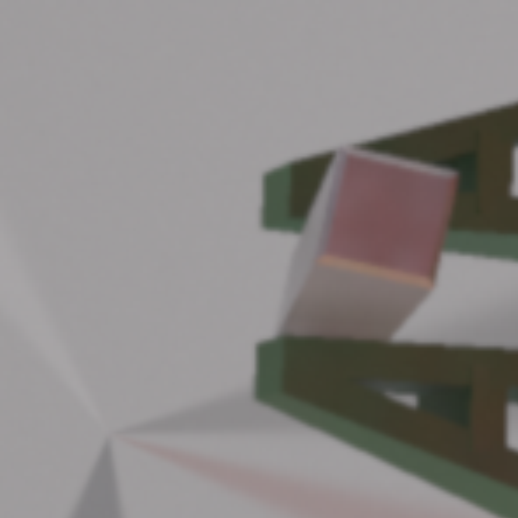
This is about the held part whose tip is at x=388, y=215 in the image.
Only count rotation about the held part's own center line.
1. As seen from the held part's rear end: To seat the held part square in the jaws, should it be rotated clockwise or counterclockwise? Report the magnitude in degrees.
10° clockwise
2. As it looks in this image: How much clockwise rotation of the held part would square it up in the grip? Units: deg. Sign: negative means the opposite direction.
-10
